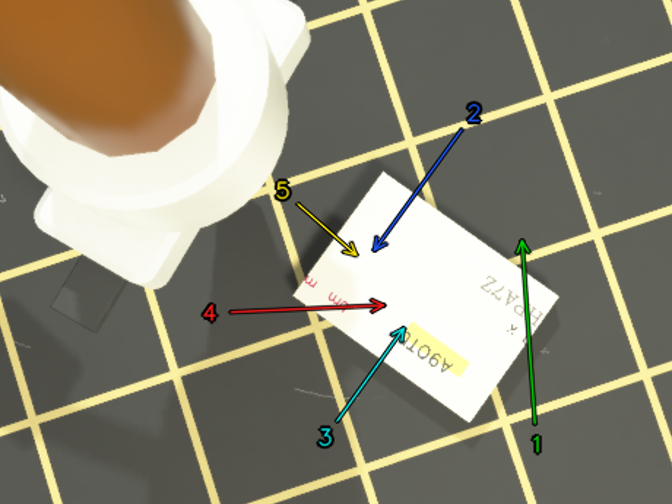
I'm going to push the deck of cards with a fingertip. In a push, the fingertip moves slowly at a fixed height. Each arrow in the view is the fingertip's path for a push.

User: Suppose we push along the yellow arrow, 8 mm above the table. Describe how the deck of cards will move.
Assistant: It slides along with almost no turn.
